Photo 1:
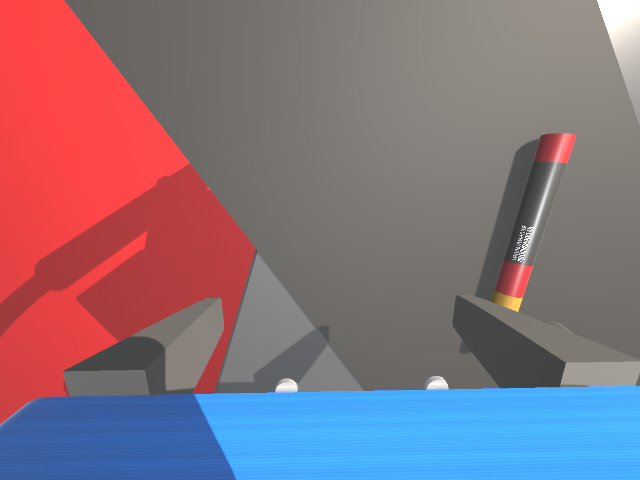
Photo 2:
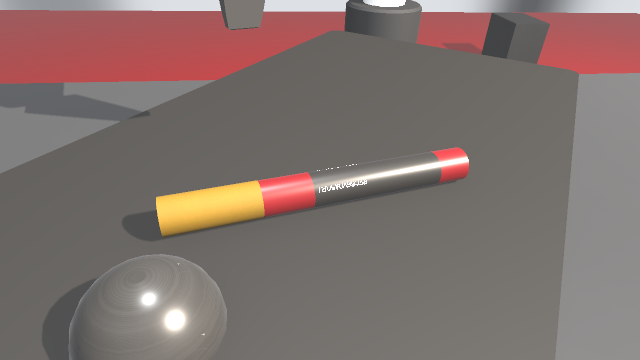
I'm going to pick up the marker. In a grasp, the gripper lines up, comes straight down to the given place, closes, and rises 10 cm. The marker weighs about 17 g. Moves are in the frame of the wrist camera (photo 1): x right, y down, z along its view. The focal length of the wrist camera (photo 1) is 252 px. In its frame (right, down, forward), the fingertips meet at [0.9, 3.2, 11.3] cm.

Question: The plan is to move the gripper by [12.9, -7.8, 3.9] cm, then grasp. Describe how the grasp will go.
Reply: It's held firmly, and lifts cleanly.

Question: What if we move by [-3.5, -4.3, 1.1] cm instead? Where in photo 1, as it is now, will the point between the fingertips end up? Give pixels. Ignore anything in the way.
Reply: [266, 218]

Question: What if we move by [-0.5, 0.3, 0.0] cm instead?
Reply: [327, 317]

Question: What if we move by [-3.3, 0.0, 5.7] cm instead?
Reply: [284, 287]
